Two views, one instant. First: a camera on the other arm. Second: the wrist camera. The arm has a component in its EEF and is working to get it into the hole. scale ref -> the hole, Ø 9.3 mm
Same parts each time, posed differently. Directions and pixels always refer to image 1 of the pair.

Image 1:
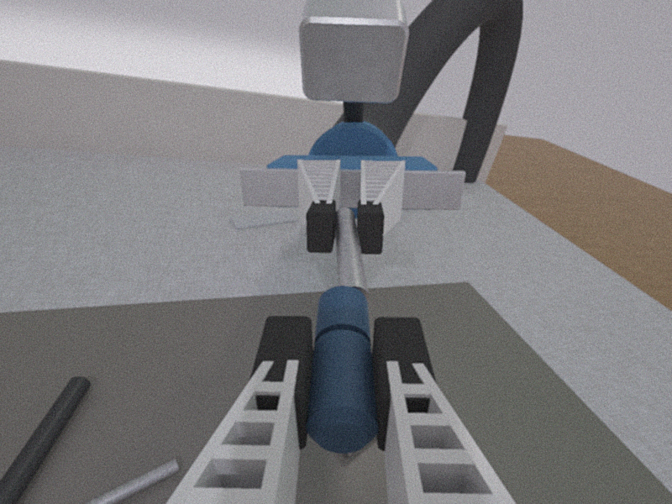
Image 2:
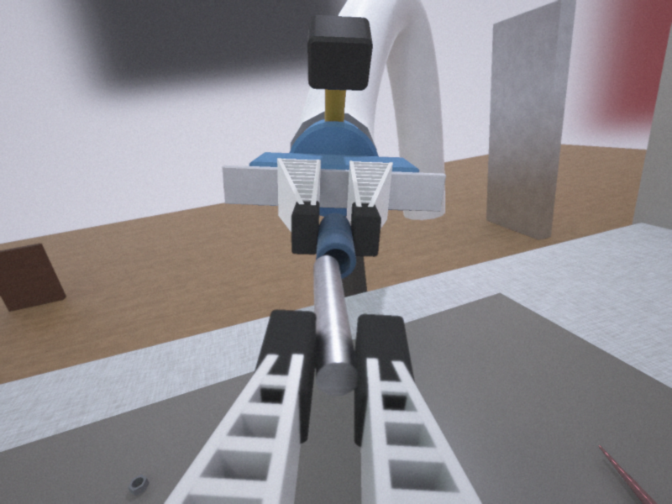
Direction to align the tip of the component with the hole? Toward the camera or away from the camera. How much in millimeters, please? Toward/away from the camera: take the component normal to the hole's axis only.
0.6 mm toward

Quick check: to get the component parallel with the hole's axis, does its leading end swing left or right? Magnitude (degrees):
3.1° left
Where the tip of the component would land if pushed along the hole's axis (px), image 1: [354, 306]
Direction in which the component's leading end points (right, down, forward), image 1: [0.03, 0.53, -0.85]
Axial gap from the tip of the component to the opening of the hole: 3.4 mm

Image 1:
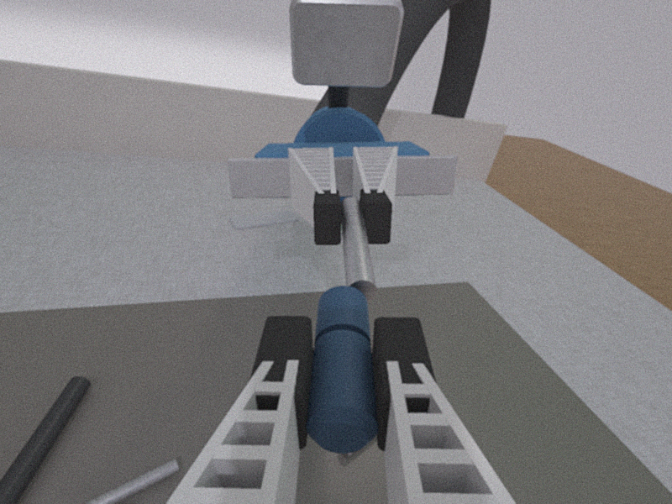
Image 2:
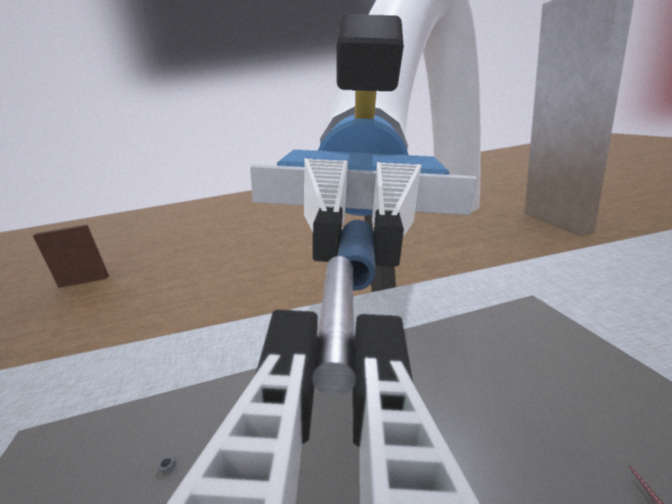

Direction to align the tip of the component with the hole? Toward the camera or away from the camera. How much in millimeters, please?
2.3 mm away

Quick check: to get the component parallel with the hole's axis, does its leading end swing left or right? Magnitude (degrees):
2.6° left
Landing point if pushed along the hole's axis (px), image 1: [362, 297]
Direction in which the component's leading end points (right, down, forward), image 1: [0.02, 0.57, -0.82]
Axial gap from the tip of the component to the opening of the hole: 2.0 mm

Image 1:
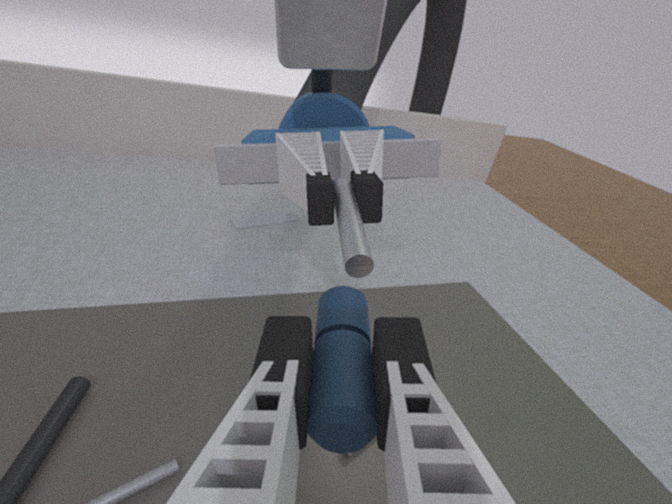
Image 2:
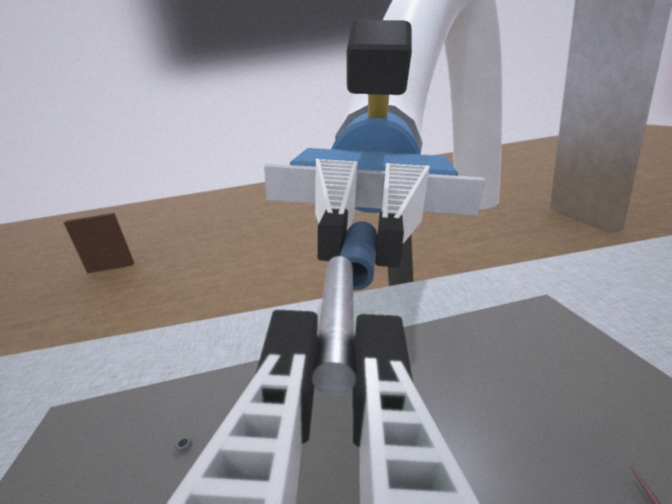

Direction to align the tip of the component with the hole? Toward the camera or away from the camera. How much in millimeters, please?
6.1 mm away

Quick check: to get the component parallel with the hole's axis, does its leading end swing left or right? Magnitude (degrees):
5.7° left
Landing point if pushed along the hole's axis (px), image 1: [360, 285]
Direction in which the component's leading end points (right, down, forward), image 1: [0.08, 0.58, -0.81]
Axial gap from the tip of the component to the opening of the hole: 8.5 mm

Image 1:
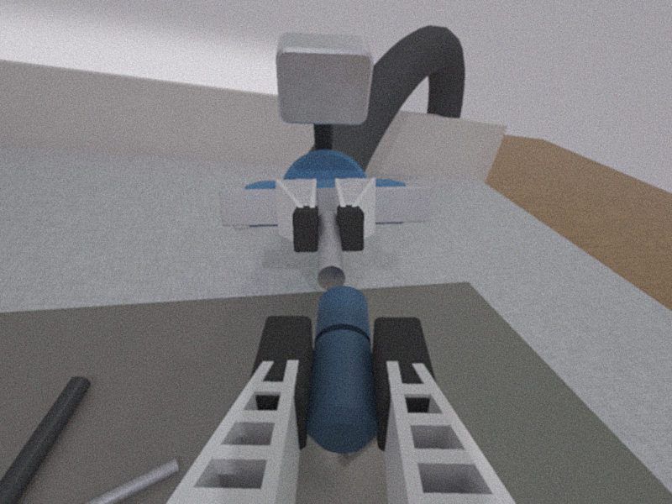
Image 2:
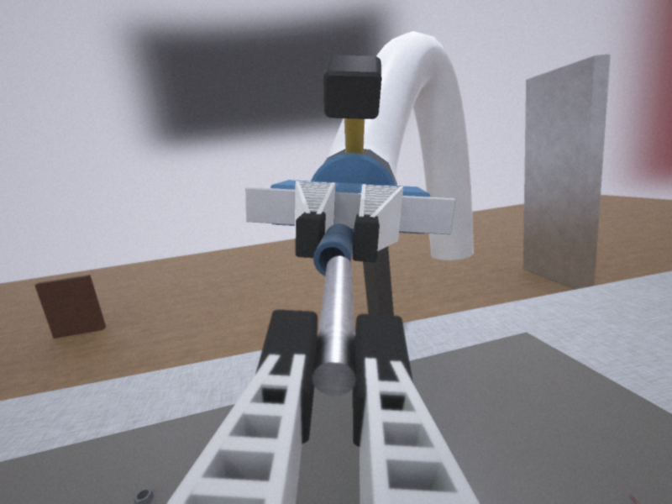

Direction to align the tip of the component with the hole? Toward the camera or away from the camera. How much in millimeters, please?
0.6 mm away

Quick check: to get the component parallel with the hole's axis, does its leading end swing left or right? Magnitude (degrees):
3.2° left
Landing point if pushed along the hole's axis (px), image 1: [330, 302]
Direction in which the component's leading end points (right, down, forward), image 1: [0.03, 0.43, -0.90]
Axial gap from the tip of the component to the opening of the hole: 10.7 mm

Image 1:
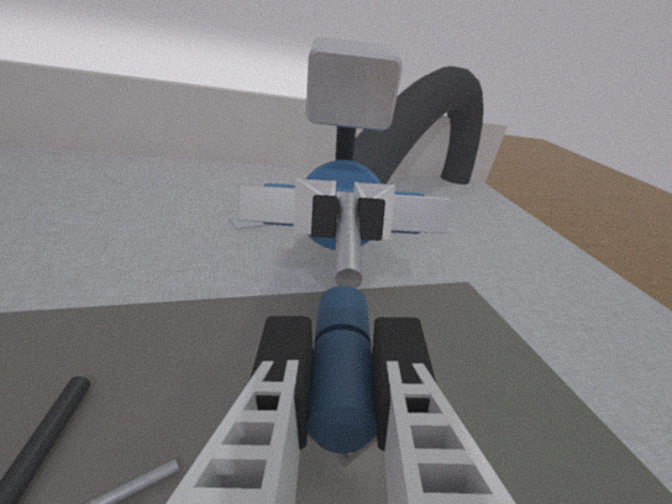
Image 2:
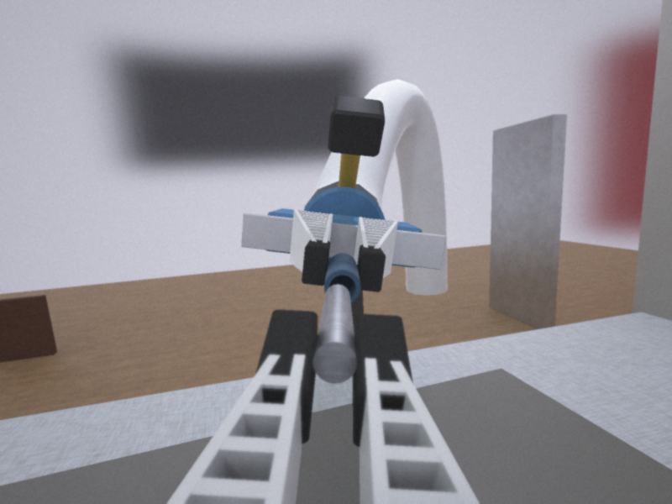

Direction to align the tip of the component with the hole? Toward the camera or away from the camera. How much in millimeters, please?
0.0 mm

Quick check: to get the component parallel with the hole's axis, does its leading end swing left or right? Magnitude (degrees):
0.2° right
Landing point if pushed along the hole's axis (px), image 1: [349, 304]
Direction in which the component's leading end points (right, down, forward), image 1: [-0.03, 0.57, -0.82]
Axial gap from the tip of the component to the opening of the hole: 11.3 mm

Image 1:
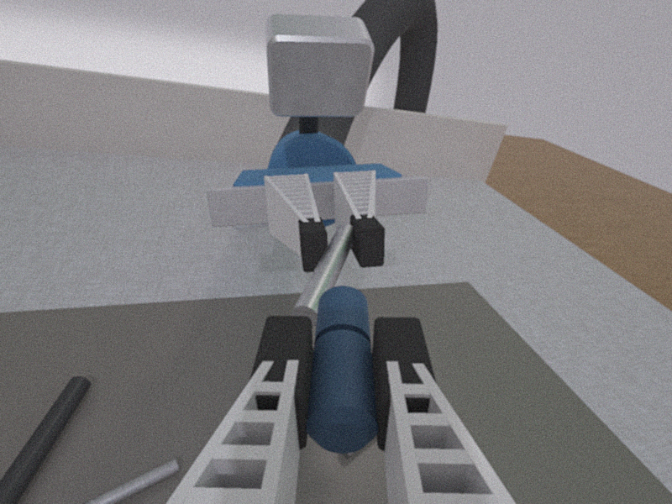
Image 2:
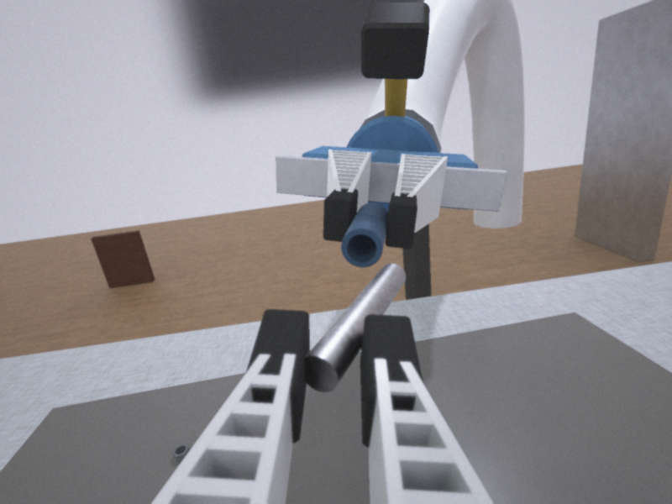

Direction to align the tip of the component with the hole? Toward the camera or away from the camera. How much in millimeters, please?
7.4 mm toward

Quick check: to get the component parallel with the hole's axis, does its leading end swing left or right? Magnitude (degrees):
13.3° right
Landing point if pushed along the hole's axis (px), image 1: [304, 323]
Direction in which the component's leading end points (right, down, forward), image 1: [-0.26, 0.52, -0.81]
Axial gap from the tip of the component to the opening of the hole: 2.6 mm
